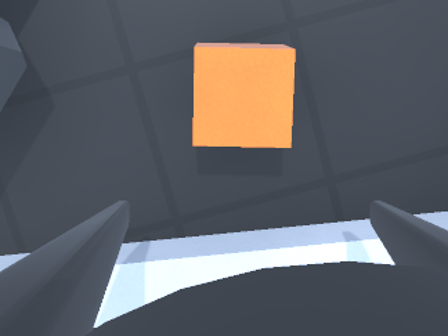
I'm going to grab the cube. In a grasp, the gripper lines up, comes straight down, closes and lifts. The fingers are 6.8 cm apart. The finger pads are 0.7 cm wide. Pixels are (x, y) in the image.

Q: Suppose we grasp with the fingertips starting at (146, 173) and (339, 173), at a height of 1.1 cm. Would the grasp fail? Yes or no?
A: Yes
